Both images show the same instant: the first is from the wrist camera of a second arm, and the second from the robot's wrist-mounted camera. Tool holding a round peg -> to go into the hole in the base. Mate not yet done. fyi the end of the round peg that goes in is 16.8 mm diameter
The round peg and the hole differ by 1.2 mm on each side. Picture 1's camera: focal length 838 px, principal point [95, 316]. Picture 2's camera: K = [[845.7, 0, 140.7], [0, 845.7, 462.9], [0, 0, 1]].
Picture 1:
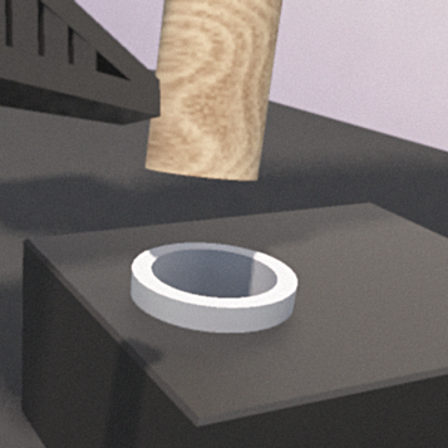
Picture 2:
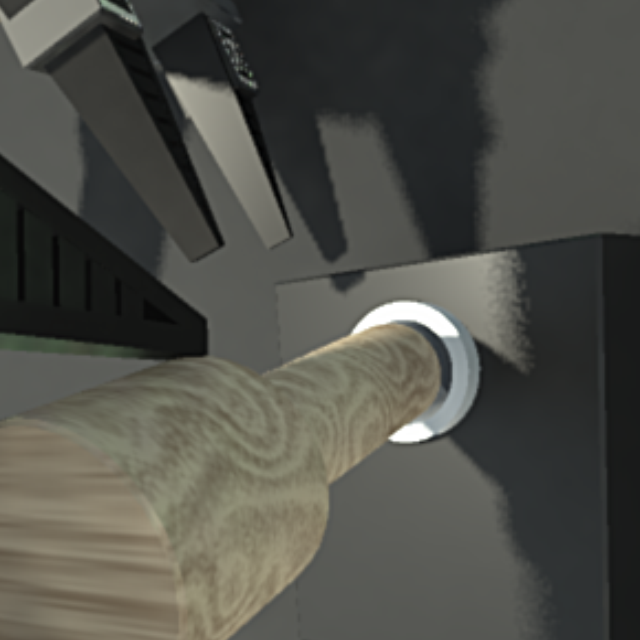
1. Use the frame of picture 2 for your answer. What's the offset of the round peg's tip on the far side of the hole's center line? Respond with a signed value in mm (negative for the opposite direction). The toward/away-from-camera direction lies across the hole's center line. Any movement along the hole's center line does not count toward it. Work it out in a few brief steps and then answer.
Picture 2: tip at [388, 374], hole at [401, 372]
Picture 1: tip at [200, 173], hole at [214, 272]
Let g be the gap along the axis, d the offset away from picture 2's camera, and s the offset downward in picture 2
s ≈ -0.1 mm
In picture 2 it looks 2.0 mm out along the axis: 0.5 g + 0.87 d = 2.0
In picture 1 it looks 14.5 mm out along the axis: 0.93 g - 0.3 d + 0.24 s = 14.5
Solving: g = 13.8 mm, d = -5.6 mm
So: -5.6
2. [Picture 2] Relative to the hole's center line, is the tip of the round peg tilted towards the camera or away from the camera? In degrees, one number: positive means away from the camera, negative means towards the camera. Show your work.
Tip at [388, 374]
50 mm back along its center line: [240, 462]
If it were straight, that would be at [176, 408]
The difference has a component of 48.7 px towards the camera
At about 6.05 px/mm, that's 48.7 / 6.05 = 8.0 mm
Its back end leans asin(8.0 / 50) = 9° that way, so its tip points away from the camera
So: 9
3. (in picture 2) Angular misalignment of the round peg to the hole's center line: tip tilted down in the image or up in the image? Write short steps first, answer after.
Tip at [388, 374]
50 mm back along its center line: [240, 462]
If it were straight, that would be at [176, 408]
The difference has a component of 62.0 px down in the image
At about 8.23 px/mm, that's 62.0 / 8.23 = 7.5 mm
Its back end leans asin(7.5 / 50) = 9° that way, so its tip points up in the image
So: up
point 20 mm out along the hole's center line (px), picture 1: [229, 142]
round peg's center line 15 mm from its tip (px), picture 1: [214, 69]
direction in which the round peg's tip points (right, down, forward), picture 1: [-0.10, 0.97, 0.23]
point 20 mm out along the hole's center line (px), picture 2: [338, 383]
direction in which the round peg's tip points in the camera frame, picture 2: [0.57, -0.29, 0.77]
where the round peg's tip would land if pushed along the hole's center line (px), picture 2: [430, 367]
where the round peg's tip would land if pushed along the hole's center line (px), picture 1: [192, 259]
